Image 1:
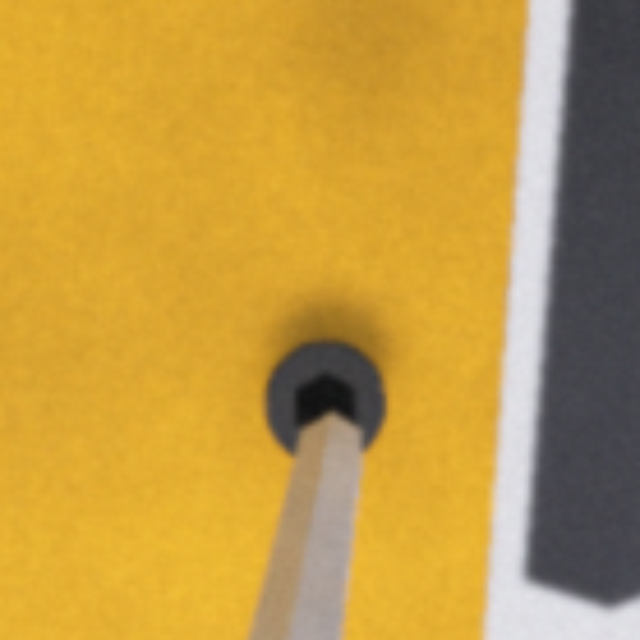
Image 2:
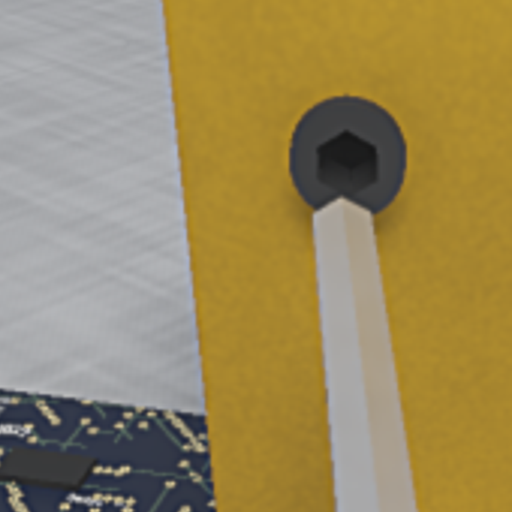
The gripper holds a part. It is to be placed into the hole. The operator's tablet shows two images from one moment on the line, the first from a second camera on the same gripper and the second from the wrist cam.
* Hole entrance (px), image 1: (325, 407)
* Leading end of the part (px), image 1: (332, 446)
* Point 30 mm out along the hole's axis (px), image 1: (351, 556)
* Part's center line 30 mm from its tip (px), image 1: (301, 615)
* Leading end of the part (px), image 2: (342, 227)
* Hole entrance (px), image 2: (347, 164)
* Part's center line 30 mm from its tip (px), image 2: (373, 495)
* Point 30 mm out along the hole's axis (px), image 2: (325, 378)
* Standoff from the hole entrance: 10 mm
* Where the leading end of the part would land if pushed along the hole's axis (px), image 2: (348, 166)
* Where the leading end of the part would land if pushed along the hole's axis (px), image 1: (325, 405)
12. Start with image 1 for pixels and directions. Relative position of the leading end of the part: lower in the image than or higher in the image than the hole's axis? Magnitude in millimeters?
0 mm
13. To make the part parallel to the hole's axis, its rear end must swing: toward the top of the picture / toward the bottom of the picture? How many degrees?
Down, 1°
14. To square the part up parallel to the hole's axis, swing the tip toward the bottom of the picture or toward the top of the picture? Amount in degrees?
Up, 1°
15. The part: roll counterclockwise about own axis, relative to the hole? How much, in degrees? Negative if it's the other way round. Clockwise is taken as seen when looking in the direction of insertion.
0
